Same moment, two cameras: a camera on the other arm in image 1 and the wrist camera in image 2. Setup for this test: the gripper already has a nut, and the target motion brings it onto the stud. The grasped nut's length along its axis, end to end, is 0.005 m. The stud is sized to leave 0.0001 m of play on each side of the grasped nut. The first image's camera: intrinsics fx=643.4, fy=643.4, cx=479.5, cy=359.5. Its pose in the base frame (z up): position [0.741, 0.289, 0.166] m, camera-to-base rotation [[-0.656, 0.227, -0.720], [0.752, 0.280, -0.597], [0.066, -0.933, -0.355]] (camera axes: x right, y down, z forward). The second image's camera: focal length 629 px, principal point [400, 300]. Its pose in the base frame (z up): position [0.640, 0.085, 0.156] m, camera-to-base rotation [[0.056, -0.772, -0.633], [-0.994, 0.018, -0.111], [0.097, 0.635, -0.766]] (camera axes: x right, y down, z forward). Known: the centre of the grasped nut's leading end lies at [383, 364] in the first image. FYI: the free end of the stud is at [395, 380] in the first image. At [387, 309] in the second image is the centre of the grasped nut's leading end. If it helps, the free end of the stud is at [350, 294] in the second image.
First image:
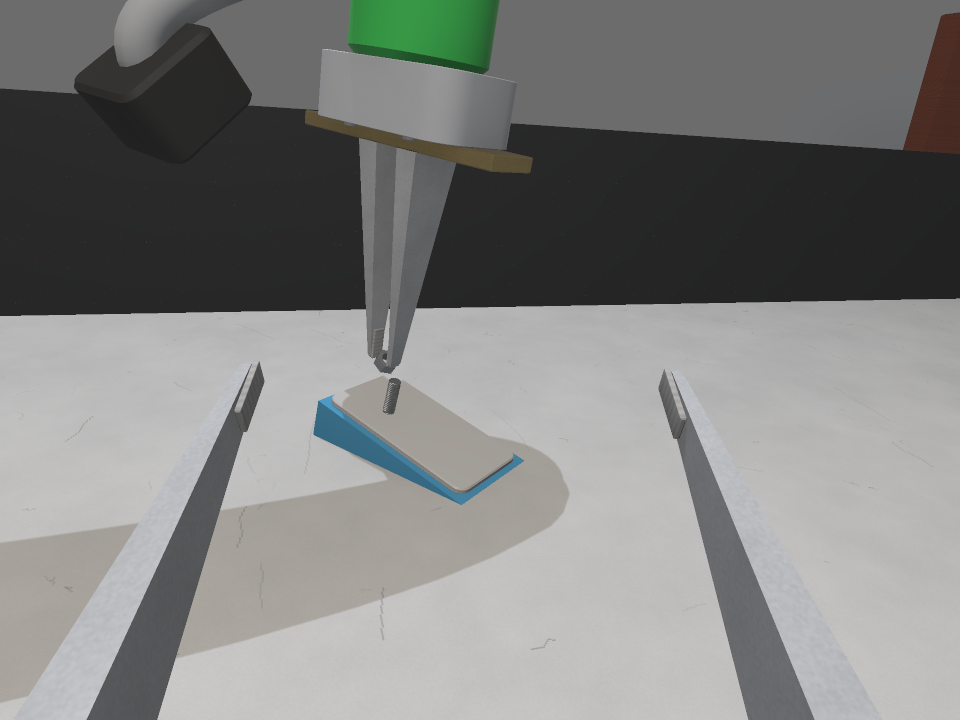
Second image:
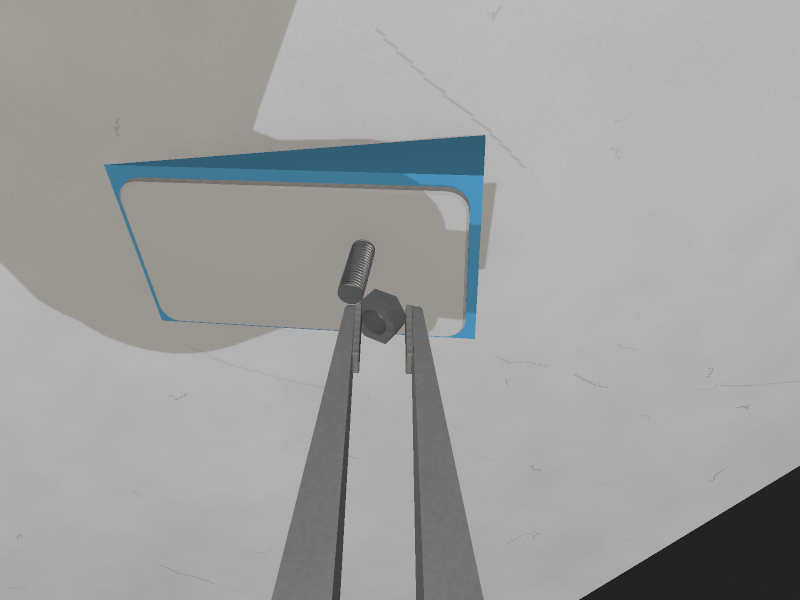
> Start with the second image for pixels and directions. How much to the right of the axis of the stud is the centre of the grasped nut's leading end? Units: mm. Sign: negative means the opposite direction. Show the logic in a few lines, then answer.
Leading end at [387, 309], stud at [350, 294]
Gap along the axis ≈ 4.0 mm
Pushed straight on, it lands at [389, 298]
Its miss has a component of 39.1 px to the right
Scale that way ≈ 4.52 px/mm
Offset = 39.1 / 4.52 = 8.7 mm
Answer: 8.7
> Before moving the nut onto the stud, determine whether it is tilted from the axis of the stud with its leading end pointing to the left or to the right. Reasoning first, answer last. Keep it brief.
Leading end at [387, 309]
10 mm back along its center line: [360, 334]
If it were straight, that would be at [380, 341]
The difference has a component of 21.1 px to the left
At about 4.89 px/mm, that's 21.1 / 4.89 = 4.3 mm
Its back end leans asin(4.3 / 10) = 25° that way, so its leading end points to the right
Answer: Right
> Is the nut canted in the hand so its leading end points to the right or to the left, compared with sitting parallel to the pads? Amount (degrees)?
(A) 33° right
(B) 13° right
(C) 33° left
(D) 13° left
A
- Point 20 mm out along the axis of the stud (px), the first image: [403, 344]
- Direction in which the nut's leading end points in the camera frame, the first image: [-0.51, 0.55, 0.66]
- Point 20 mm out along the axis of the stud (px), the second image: [331, 358]
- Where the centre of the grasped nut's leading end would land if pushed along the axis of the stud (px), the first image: [382, 371]
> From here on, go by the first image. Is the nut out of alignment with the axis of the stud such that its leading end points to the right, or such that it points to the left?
Left
